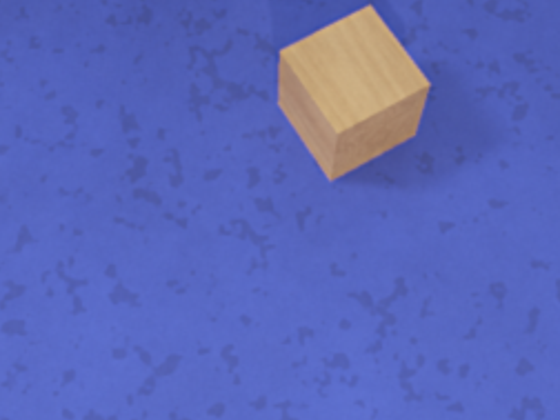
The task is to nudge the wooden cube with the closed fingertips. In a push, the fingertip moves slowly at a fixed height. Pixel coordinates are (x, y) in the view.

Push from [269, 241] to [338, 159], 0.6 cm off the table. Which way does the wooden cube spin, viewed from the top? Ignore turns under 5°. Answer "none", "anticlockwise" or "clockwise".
anticlockwise
